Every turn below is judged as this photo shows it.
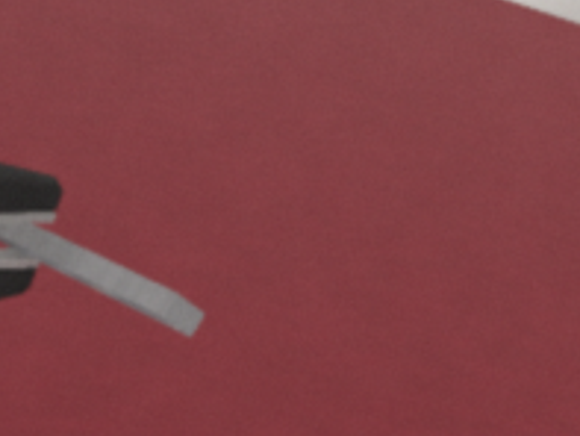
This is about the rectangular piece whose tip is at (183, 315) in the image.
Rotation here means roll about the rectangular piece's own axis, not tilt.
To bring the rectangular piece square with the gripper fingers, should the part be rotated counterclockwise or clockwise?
counterclockwise

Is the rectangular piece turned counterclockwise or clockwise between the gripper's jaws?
clockwise
